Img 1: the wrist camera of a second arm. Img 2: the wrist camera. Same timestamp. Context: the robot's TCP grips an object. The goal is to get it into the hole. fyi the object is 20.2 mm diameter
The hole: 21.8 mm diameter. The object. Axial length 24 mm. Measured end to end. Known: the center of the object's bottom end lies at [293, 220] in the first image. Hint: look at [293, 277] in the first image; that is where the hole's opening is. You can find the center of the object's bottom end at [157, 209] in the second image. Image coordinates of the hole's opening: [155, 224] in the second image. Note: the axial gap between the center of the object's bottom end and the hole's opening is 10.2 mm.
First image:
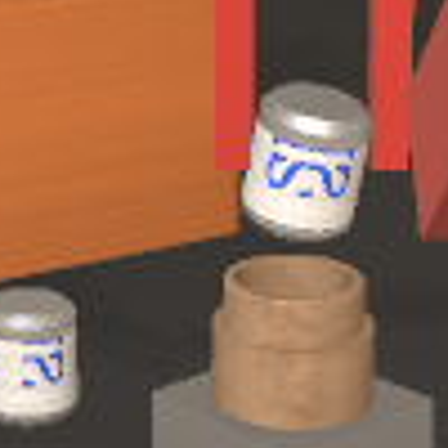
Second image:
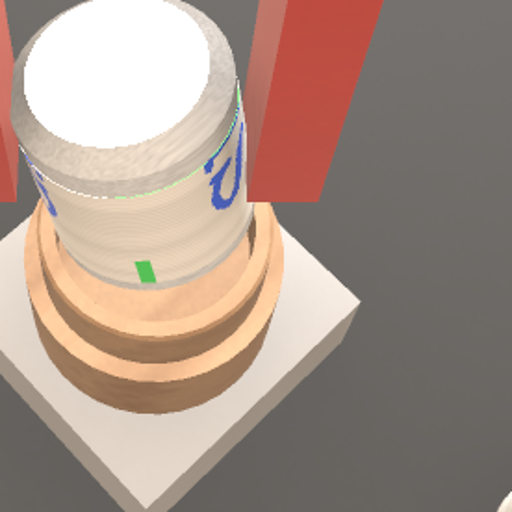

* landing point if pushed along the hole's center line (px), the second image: [155, 245]
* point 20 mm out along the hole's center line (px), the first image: [295, 173]
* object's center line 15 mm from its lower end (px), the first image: [309, 146]
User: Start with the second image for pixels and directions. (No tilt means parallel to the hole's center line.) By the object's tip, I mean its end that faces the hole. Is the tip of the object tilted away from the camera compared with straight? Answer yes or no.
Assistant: no
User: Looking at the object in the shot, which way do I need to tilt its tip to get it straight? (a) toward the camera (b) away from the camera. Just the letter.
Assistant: b
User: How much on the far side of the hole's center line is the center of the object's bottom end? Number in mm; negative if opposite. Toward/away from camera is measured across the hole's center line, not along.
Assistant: -2.4
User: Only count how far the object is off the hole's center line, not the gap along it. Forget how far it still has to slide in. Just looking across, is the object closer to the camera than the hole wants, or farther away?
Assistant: closer
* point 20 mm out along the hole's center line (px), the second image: [158, 146]
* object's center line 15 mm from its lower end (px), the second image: [132, 126]
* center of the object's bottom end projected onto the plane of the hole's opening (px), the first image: [292, 272]
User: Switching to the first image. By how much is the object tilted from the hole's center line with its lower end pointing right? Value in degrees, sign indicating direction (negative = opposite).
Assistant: -9.9
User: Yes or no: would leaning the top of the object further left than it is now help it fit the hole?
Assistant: yes
